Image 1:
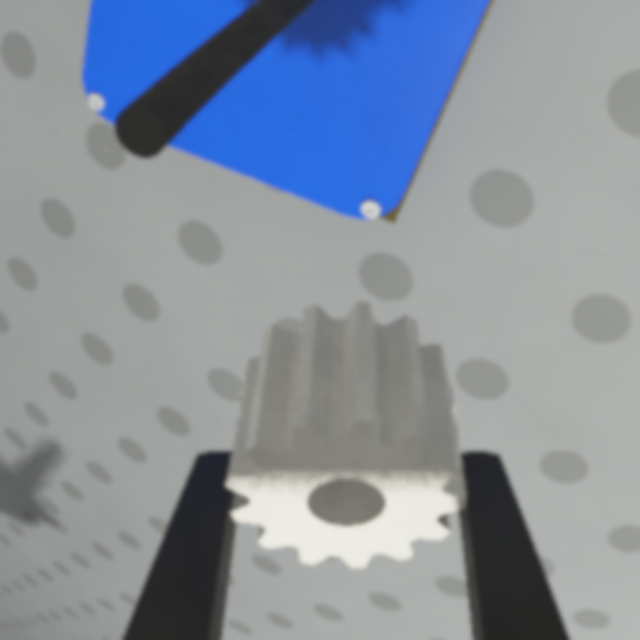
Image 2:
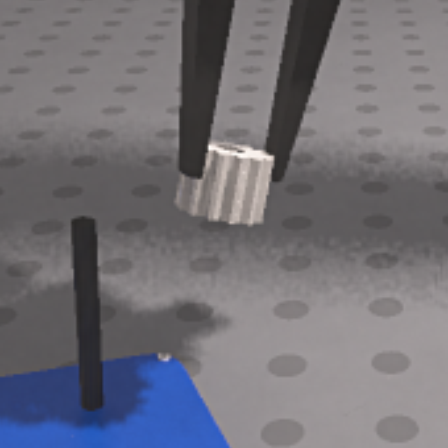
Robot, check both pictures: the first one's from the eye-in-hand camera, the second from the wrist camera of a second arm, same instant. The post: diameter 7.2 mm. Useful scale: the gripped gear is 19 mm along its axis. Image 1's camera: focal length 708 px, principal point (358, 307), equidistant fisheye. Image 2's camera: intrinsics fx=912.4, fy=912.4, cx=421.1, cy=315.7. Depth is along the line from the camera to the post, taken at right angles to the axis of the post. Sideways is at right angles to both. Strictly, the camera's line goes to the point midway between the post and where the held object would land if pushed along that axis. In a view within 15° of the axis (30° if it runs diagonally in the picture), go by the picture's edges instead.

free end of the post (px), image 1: (139, 132)
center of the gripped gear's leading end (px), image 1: (348, 383)
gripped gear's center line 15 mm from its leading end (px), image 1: (346, 474)
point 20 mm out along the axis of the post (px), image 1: (50, 222)
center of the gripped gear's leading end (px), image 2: (219, 212)
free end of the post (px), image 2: (83, 221)
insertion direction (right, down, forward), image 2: [-0.13, 0.86, 0.48]
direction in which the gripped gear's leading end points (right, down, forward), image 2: [-0.23, 0.93, 0.28]
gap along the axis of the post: 7.9 mm
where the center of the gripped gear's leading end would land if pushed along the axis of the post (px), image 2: (218, 236)
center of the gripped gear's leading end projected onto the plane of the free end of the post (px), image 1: (362, 341)
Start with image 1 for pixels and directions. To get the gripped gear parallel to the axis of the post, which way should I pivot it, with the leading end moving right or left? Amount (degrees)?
right, 9 deg
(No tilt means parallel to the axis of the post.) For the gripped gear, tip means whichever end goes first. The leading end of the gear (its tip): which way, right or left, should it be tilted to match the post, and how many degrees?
Right, 9°
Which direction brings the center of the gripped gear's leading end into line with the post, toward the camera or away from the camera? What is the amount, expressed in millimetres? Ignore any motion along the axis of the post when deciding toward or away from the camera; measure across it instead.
toward, 10.8 mm
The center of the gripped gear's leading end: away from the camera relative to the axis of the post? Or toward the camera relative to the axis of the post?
away
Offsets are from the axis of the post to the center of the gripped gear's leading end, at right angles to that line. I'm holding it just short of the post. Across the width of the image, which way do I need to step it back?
To the left.
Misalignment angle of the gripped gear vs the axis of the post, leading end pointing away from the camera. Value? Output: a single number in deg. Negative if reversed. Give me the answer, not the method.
10
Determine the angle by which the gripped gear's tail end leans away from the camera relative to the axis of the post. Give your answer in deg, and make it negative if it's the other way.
-10
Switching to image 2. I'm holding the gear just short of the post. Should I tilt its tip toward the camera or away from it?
Away from the camera.
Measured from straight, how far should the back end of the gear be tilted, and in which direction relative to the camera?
11°, toward the camera
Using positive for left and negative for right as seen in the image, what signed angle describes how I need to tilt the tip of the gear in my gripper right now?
-9°
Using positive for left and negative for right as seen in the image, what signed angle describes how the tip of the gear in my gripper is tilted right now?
9°
